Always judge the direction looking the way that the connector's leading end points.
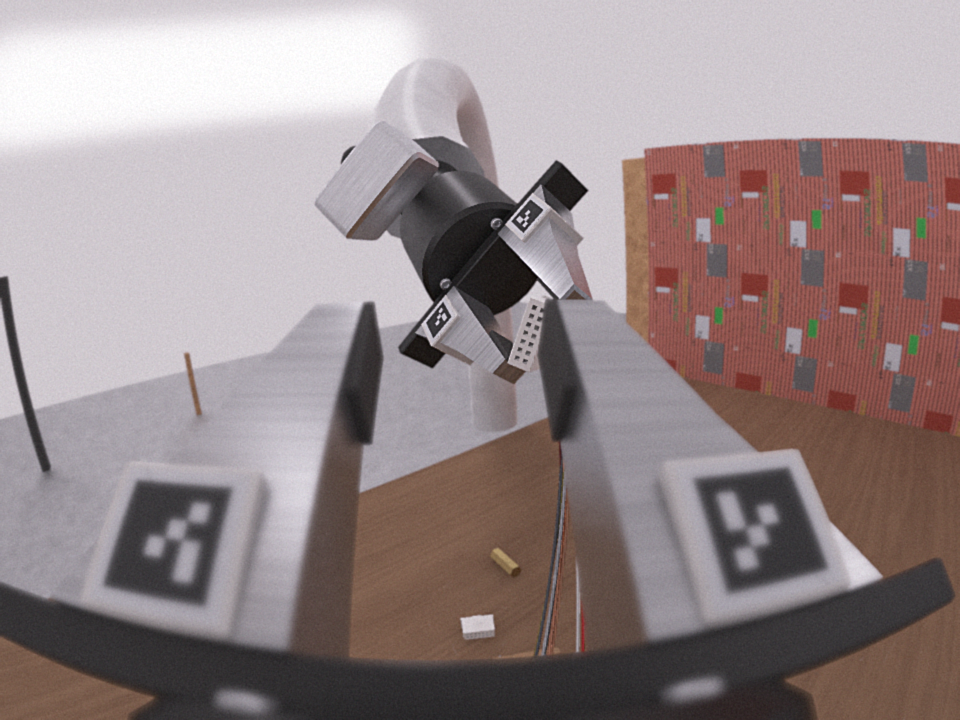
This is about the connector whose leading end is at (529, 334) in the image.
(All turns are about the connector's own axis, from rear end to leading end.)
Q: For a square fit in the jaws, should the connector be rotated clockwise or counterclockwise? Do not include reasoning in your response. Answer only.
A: counterclockwise
